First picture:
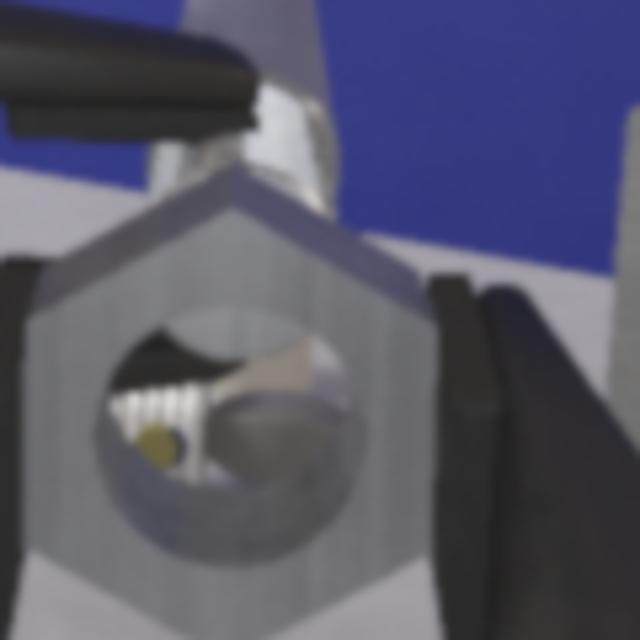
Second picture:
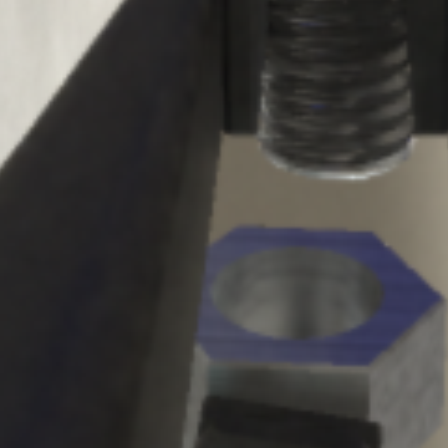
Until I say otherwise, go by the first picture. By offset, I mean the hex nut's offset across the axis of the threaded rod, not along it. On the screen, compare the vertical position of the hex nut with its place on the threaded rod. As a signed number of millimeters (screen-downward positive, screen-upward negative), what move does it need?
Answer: -3 mm
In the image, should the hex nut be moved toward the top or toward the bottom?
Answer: Top
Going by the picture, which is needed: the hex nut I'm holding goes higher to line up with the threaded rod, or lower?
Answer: higher
